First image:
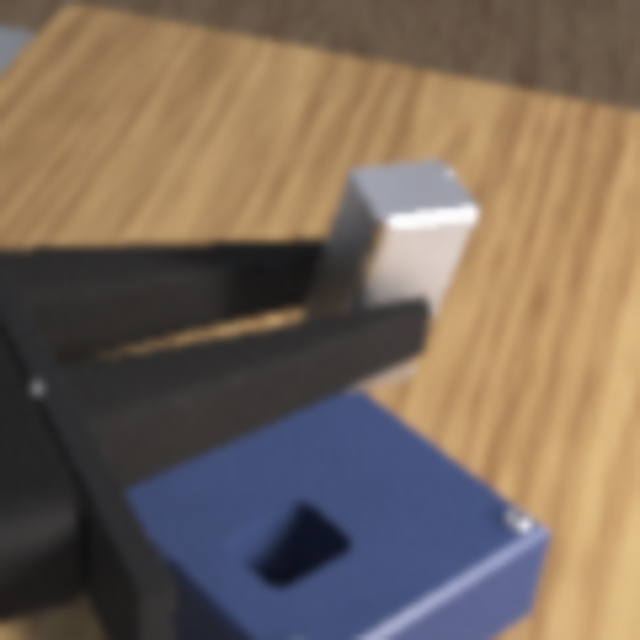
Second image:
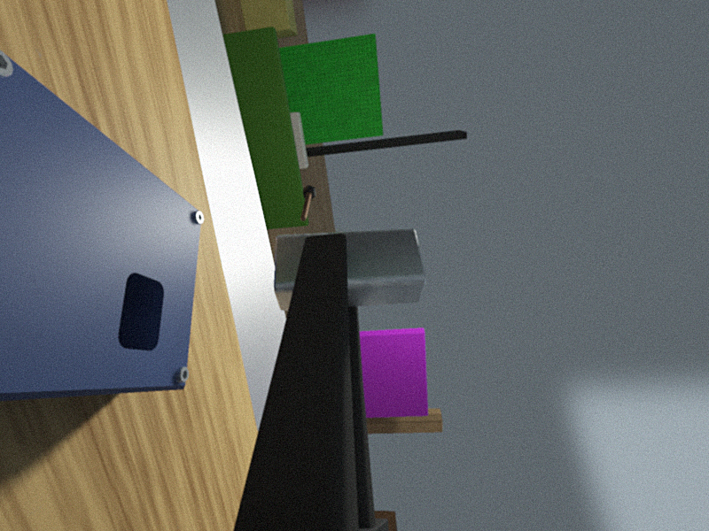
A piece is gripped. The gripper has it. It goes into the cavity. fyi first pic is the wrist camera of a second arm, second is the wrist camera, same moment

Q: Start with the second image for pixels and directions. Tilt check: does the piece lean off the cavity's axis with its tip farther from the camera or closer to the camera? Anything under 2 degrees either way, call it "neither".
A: Closer
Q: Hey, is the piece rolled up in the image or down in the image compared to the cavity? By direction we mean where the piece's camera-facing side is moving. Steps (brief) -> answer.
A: Across its tip, its midline runs from (277, 300) to (279, 247)
Matched to the cavity, that would run from (278, 303) to (278, 243)
So it's rolled about 16° up in the image
Answer: Up
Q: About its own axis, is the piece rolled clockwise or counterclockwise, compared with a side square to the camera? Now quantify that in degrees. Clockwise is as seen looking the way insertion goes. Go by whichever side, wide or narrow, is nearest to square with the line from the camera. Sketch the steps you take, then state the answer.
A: Across its tip, its midline runs from (277, 300) to (279, 247)
Square to the camera, that would run from (280, 304) to (276, 241)
So it's rolled about 33° clockwise
Answer: 33 degrees clockwise
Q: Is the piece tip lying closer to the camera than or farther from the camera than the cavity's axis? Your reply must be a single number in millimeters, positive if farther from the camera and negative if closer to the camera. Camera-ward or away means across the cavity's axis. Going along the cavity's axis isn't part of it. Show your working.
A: The second image: tip at (278, 273), cavity at (143, 312)
The first image: tip at (350, 361), cavity at (289, 543)
Let g be the gap along the axis, d the offset away from the second image's camera, and s the offset downward in the second image
s ≈ -9.8 mm
In the second image it looks 38.3 mm out along the axis: 0.79 g + 0.61 d + 0.03 s = 38.3
In the first image it looks 7.5 mm across the axis (right is positive): 0.89 d - 0.47 s = 7.5
Solving: g = 46.3 mm, d = 3.3 mm
Answer: 3.3
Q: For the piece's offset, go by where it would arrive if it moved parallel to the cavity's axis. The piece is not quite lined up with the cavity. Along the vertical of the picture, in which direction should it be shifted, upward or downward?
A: Downward
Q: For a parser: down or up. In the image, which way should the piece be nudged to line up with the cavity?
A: down
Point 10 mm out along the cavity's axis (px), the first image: (294, 509)
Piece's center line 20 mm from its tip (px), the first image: (376, 290)
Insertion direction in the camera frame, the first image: [-0.04, 0.84, 0.53]
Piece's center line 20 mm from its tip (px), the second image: (339, 269)
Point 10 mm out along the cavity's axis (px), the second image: (171, 310)
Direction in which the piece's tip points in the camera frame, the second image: [-1.00, 0.05, -0.06]
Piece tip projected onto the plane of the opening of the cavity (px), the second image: (148, 282)
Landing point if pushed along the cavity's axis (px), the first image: (326, 525)
